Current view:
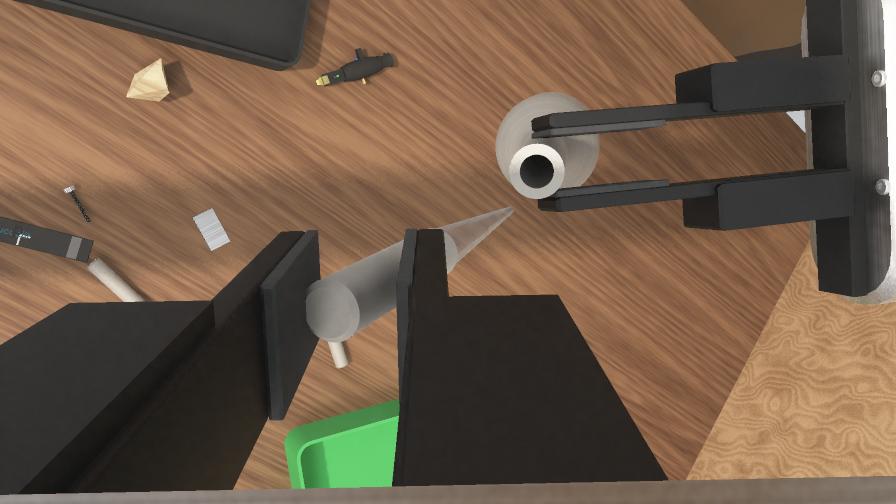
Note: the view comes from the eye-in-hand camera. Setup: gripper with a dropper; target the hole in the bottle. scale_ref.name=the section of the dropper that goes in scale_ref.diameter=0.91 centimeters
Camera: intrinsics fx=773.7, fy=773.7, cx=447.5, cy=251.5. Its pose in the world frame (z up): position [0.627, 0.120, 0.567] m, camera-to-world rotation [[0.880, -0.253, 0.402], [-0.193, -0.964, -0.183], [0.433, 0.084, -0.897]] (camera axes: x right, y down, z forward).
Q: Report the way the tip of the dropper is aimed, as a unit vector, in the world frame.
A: [0.73, -0.03, -0.68]

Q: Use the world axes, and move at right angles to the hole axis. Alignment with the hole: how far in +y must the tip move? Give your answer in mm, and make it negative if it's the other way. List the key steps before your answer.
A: Move right ≈ 5.6 mm, along [0.80, -0.20, 0.57]
Move down in the image ≈ -7.8 mm, along [-0.16, -0.98, -0.11]
y: 5.6 × -0.2 + -7.8 × -0.98 = 6.5 mm
Answer: 6.5

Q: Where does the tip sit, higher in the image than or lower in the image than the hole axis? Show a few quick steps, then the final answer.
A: Tip at [510, 209], hole at [536, 171]
Gap along the axis ≈ 21.1 mm
Pushed straight in, it lands at [516, 198]
Its miss has a component of 26.9 px down in the image
Scale that way ≈ 3.44 px/mm
Offset = 26.9 / 3.44 = 7.8 mm
Answer: lower

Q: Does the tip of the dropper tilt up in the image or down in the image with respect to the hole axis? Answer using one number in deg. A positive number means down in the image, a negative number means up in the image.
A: 0

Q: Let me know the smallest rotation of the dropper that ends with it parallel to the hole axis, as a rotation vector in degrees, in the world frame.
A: [2, 12, 1]

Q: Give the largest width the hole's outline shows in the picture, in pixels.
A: 34

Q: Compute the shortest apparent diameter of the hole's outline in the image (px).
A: 34

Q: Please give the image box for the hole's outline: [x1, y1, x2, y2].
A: [519, 154, 553, 188]

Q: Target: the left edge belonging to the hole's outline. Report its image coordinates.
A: [519, 171]

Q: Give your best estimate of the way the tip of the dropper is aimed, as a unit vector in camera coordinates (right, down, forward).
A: [0.36, -0.21, 0.91]

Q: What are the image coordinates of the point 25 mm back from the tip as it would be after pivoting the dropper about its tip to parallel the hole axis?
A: [502, 227]
